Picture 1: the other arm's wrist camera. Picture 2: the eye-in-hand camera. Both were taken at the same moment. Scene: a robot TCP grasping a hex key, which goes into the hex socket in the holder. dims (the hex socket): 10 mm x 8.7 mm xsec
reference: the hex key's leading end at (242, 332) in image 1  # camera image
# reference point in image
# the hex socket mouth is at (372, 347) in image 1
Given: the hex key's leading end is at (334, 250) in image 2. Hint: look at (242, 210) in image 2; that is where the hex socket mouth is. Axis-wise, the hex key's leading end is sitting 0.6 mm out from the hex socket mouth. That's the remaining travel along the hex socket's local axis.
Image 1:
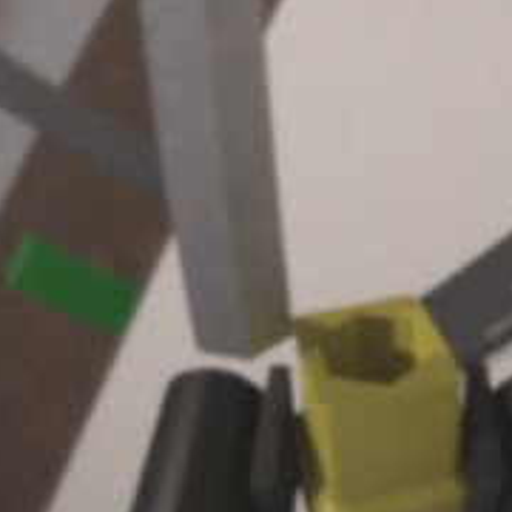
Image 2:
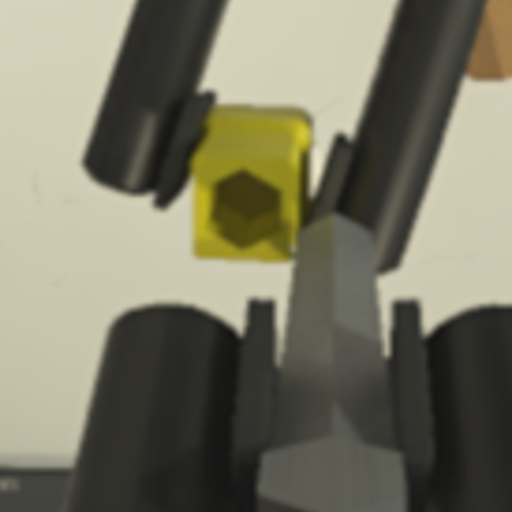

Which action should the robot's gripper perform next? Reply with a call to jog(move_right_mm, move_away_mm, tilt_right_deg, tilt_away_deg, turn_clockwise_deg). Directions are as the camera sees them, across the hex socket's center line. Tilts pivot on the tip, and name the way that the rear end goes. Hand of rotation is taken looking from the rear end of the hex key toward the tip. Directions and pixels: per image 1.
jog(10.7, -2.9, 0, 0, 1)
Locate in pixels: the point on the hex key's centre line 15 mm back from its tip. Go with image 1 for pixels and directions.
(220, 179)
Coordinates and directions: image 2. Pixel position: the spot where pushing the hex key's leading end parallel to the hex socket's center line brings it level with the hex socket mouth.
(334, 248)
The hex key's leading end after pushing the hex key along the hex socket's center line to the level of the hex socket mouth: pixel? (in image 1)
(242, 337)
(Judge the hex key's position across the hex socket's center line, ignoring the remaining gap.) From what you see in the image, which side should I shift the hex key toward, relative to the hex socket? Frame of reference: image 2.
The left
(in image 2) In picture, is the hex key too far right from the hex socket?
Yes
